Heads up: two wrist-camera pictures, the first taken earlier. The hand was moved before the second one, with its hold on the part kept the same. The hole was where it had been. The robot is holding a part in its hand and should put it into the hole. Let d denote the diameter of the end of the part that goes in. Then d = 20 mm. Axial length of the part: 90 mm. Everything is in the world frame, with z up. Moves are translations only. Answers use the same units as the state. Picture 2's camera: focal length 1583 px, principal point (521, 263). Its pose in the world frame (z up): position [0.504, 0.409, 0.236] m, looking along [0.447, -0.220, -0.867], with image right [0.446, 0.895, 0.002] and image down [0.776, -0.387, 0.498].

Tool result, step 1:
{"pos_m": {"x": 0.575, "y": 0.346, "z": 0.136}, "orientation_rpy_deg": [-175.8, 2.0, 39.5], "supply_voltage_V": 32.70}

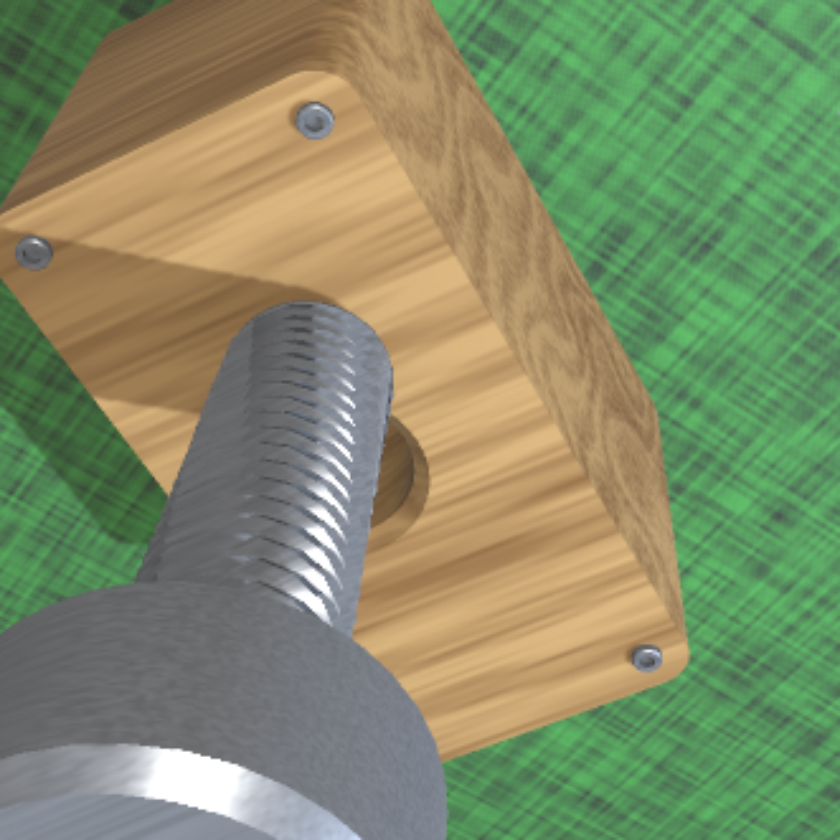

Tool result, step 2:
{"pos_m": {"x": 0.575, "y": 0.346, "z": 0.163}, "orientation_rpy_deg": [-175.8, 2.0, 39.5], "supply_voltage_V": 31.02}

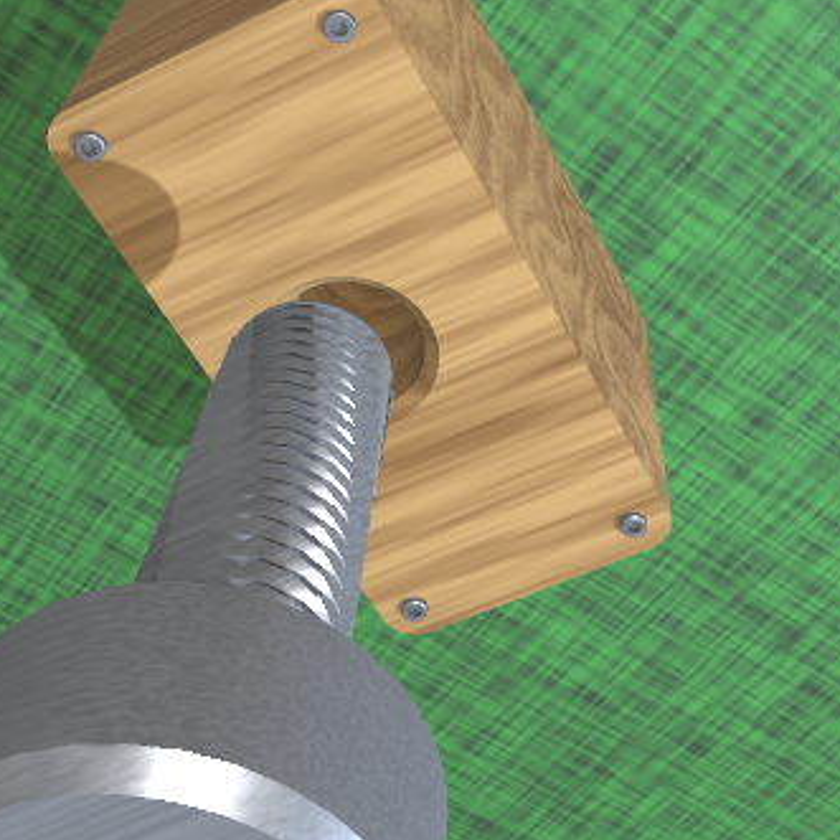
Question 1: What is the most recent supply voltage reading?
31.02 V
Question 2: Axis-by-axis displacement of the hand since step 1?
{"x": 0.000, "y": 0.000, "z": 0.027}
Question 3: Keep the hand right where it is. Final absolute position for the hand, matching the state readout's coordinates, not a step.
{"x": 0.575, "y": 0.346, "z": 0.163}
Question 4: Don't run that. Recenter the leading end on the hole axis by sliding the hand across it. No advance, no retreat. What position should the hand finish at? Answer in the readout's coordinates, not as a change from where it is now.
{"x": 0.591, "y": 0.339, "z": 0.163}
